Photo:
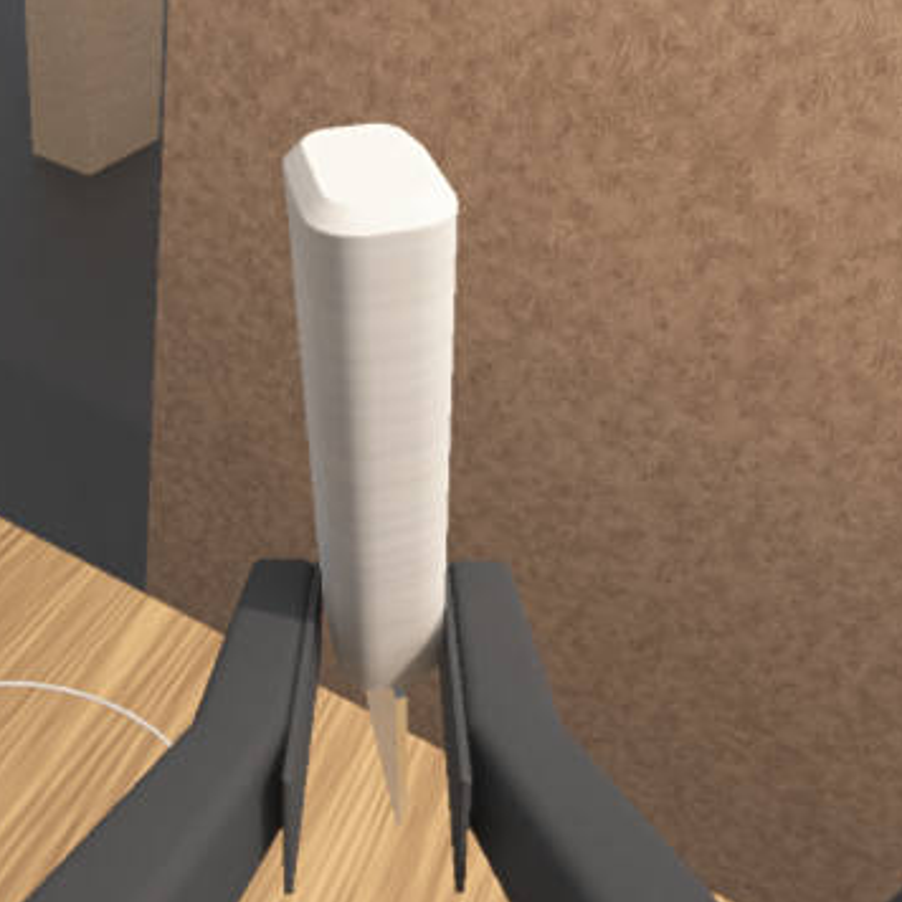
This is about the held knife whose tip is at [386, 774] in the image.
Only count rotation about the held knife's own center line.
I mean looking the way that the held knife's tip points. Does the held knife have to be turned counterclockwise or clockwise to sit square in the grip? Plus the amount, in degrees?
15.3° clockwise
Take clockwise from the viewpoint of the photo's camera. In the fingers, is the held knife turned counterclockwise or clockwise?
counterclockwise
